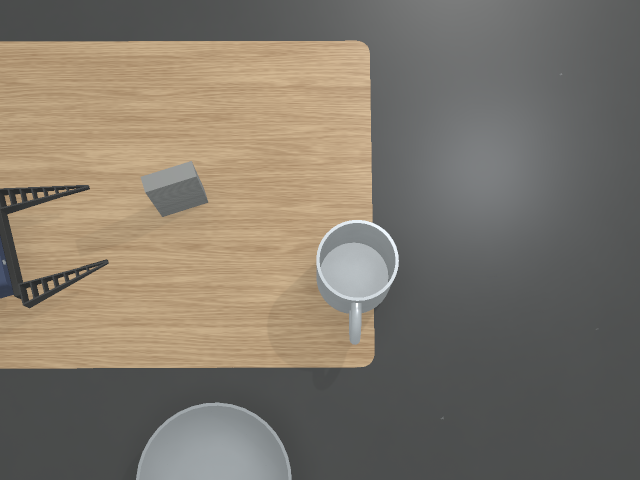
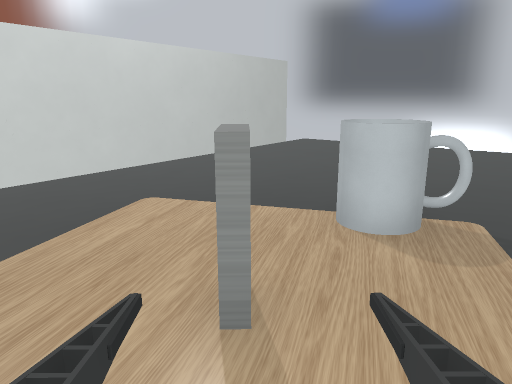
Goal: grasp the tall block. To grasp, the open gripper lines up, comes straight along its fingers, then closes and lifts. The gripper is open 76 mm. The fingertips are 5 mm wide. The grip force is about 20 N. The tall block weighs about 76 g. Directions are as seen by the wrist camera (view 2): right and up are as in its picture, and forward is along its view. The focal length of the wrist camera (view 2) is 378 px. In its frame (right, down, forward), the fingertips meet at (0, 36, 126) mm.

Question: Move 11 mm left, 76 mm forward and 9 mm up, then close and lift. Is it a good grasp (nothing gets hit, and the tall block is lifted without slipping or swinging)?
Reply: Yes
